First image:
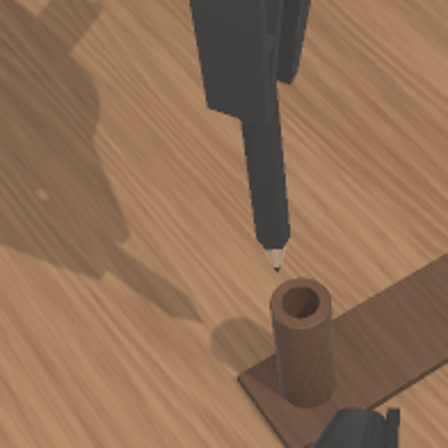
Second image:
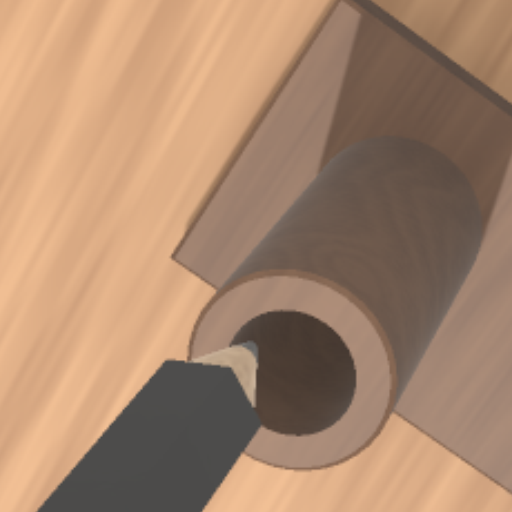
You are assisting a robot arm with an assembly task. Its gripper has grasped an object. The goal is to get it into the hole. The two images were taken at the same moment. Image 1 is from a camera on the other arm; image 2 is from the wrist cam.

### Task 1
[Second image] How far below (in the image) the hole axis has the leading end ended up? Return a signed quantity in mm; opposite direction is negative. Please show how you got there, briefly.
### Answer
Leading end at [251, 347], hole at [290, 373]
Gap along the axis ≈ 10.4 mm
Pushed straight in, it lands at [286, 300]
Its miss has a component of 73.7 px up in the image
Scale that way ≈ 13.48 px/mm
Offset = 73.7 / 13.48 = 5.5 mm
=> -5.5
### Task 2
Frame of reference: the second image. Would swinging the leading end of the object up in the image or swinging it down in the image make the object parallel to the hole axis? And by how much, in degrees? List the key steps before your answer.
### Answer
Leading end at [251, 347]
20 mm back along its center line: [168, 454]
If it were straight, that would be at [168, 454]
The difference has a component of 0.0 px up in the image
At about 15.92 px/mm, that's 0.0 / 15.92 = 0.0 mm
Its tail end leans asin(0.0 / 20) = 0° that way
=> 0 degrees
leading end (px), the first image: [277, 271]
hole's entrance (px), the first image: [300, 302]
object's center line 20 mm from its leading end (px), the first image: [271, 219]
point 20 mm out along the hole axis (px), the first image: [296, 253]
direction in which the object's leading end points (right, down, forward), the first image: [0.02, 0.60, 0.80]
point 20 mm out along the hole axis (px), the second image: [219, 476]
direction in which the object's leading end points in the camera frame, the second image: [0.07, -0.44, 0.90]
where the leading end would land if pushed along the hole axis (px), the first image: [280, 295]
